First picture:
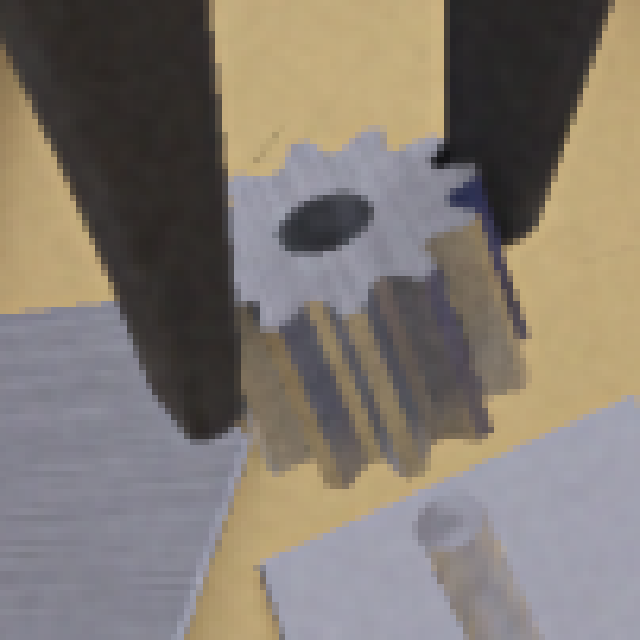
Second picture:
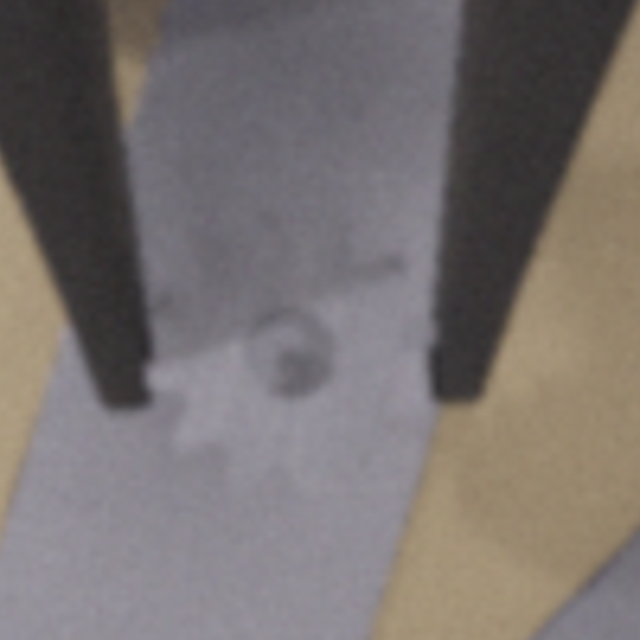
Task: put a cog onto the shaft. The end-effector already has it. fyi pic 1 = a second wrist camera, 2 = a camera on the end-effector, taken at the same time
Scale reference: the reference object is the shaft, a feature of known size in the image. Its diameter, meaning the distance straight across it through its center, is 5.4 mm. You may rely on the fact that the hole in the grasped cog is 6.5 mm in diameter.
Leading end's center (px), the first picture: [384, 380]
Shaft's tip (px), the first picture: [450, 521]
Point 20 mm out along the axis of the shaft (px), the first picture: [358, 327]
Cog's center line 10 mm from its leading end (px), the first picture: [342, 270]
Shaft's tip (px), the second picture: [281, 357]
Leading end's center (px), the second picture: [290, 355]
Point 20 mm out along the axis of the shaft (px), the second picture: [296, 354]
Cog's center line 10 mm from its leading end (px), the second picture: [290, 354]
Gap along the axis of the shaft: 15 mm
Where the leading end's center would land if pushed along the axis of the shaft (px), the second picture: [280, 358]
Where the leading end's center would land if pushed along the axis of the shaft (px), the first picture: [450, 520]
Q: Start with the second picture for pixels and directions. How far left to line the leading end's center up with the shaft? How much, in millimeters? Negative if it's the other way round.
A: 0
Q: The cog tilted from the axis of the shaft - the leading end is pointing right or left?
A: Right
